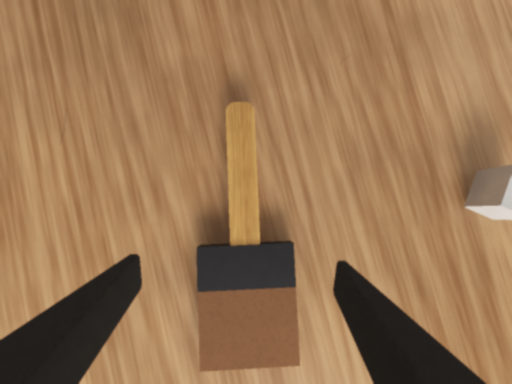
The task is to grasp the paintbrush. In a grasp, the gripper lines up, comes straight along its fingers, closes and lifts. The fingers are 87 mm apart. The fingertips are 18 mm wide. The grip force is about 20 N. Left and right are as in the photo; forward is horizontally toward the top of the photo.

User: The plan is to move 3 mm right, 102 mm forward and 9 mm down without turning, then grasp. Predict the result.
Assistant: The fingers miss it, and close on air.

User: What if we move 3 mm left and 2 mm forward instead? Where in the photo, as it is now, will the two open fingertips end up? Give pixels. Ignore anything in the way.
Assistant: [133, 266] and [327, 272]

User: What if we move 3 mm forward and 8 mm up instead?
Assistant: [133, 266] and [340, 273]

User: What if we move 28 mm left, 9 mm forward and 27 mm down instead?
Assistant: [110, 243] and [268, 248]

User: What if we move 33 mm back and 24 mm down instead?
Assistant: [158, 324] and [321, 329]

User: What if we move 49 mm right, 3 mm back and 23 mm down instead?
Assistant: [250, 266] and [410, 271]

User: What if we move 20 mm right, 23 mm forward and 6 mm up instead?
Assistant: [184, 218] and [383, 225]
